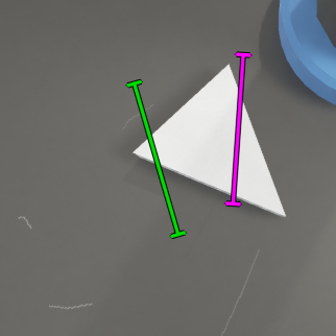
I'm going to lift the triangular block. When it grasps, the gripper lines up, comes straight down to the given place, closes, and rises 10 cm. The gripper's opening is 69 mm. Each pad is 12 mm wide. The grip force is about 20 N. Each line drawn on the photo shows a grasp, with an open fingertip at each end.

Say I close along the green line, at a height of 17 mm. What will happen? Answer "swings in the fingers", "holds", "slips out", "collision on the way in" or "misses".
misses
